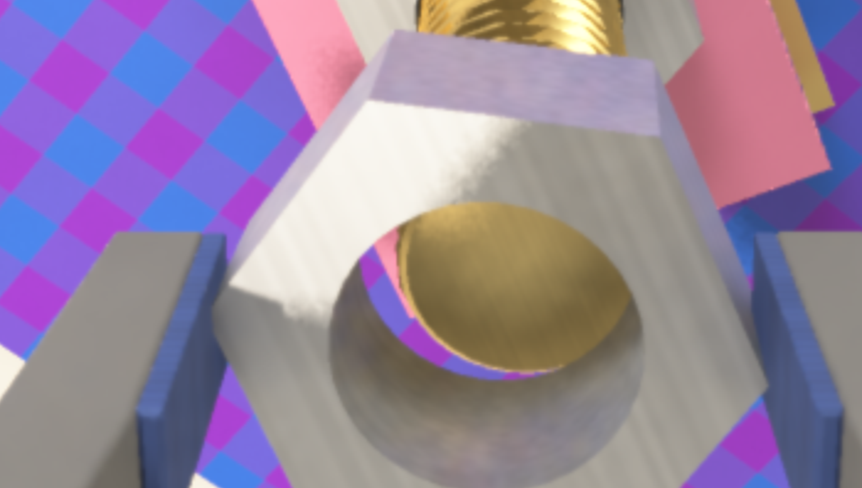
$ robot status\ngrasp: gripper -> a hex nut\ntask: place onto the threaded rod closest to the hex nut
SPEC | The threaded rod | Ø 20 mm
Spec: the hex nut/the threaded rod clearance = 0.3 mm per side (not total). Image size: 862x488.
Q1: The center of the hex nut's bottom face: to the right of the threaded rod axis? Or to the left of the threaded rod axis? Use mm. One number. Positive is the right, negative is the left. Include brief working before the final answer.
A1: Leading end at (498, 251), threaded rod at (526, 268)
Gap along the axis ≈ 2.6 mm
Pushed straight on, it lands at (498, 234)
Its miss has a component of 27.3 px to the left
Scale that way ≈ 13.33 px/mm
Offset = 27.3 / 13.33 = 2.0 mm
So: -2.0
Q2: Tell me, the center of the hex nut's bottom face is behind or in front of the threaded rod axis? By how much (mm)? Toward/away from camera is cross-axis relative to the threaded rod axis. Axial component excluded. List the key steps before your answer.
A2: Leading end at (498, 251), threaded rod at (526, 268)
Gap along the axis ≈ 2.6 mm
Pushed straight on, it lands at (498, 234)
Its miss has a component of 34.4 px toward the viewer
Scale that way ≈ 11.7 px/mm
Offset = 34.4 / 11.7 = 2.9 mm
So: 2.9 mm in front
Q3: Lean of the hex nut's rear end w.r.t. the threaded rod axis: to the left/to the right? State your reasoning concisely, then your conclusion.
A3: Leading end at (498, 251)
10 mm back along its center line: (491, 306)
If it were straight, that would be at (498, 323)
The difference has a component of 7.1 px to the left
At about 14.56 px/mm, that's 7.1 / 14.56 = 0.5 mm
Its rear end leans asin(0.5 / 10) = 3° that way, so its leading end points to the right
So: Left
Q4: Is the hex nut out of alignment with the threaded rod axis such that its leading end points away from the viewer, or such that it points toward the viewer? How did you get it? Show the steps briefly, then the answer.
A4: If it were straight, the hex nut would be seen about 29° from end-on
It's seen about 22° from end-on
Its rear end leans 29 - 22 = 7° toward the viewer, so its leading end points away from the viewer
So: Away
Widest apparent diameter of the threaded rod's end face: 240 px
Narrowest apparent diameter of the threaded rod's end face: 209 px
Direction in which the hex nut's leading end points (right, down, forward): [0.05, -0.28, 0.96]
